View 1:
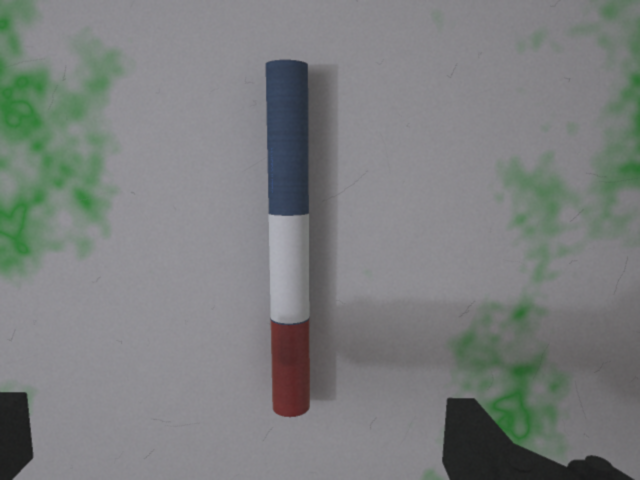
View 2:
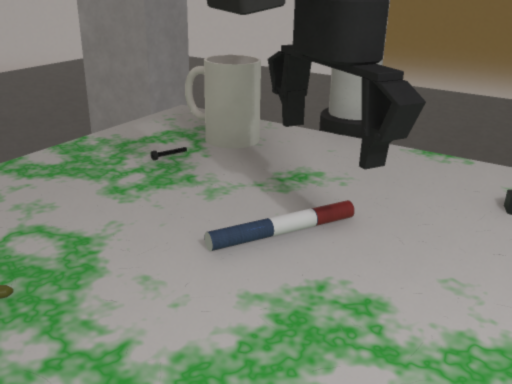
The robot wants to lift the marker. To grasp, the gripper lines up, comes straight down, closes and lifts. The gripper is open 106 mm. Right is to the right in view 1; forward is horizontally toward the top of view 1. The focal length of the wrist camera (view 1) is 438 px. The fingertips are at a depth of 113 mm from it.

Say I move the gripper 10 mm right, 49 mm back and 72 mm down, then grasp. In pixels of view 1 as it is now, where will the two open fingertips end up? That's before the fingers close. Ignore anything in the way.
(173, 430) and (414, 433)

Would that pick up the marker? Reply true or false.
false

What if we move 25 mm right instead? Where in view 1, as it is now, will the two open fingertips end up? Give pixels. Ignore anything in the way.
(130, 425) and (541, 430)

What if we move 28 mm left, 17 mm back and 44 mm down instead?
(33, 398) and (328, 401)
